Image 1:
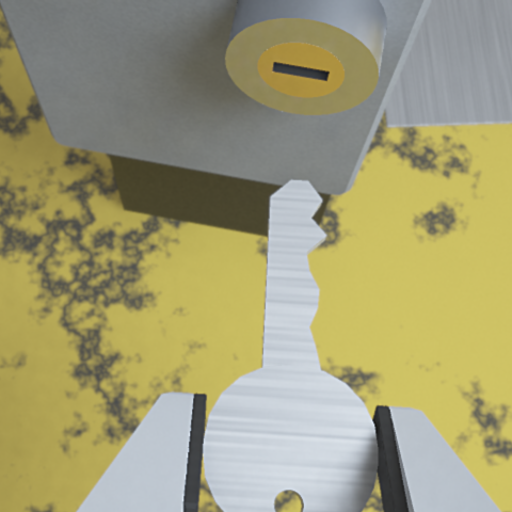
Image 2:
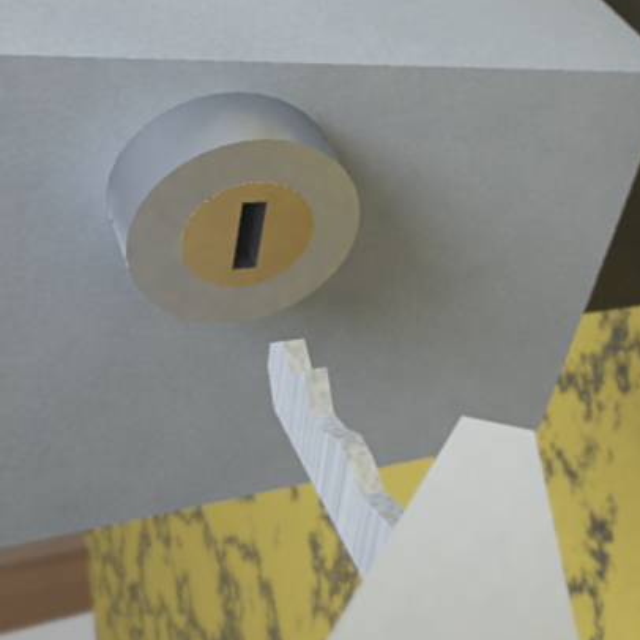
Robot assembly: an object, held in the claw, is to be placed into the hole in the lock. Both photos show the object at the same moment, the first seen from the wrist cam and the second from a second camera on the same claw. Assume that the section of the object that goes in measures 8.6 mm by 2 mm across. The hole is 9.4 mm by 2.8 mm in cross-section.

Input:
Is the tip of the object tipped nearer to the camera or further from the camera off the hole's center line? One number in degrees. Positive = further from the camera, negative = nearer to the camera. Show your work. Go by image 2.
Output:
If it were straight, the object would be seen about 47° from end-on
It's seen about 40° from end-on
Its tail end leans 47 - 40 = 7° nearer to the camera, so its tip points further from the camera
Answer: 7
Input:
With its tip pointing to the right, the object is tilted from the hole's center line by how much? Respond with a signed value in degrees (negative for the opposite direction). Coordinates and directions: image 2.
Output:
-3
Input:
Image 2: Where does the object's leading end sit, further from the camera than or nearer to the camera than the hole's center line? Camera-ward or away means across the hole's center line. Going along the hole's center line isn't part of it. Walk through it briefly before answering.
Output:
Image 2: tip at (279, 353), hole at (249, 235)
Image 1: tip at (299, 183), hole at (300, 71)
Let g be the gap along the axis, d the offset away from image 2's camera, and s the offset to the right in image 2
s ≈ -2.2 mm
In image 2 it looks 11.3 mm out along the axis: 0.66 g + 0.75 d + 0.01 s = 11.3
In image 1 it looks 2.9 mm across the axis (right is positive): -0.91 d + 0.42 s = 2.9
Solving: g = 21.9 mm, d = -4.2 mm
Answer: Nearer
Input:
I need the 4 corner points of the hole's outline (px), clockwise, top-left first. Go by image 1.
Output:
(273, 61), (329, 71), (327, 81), (272, 71)
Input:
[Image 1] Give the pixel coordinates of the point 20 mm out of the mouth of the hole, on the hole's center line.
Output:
(280, 178)
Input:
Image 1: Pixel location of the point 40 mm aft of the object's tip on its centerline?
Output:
(289, 447)
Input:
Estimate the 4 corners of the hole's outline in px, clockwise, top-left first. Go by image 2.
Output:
(241, 202), (267, 200), (256, 267), (231, 269)
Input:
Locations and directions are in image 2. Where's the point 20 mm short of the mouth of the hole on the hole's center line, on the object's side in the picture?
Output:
(306, 354)
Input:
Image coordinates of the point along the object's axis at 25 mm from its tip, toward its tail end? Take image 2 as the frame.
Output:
(378, 529)
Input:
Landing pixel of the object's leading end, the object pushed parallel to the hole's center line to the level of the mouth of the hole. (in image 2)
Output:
(216, 216)
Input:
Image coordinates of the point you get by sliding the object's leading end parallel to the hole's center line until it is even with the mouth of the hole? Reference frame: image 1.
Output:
(321, 60)
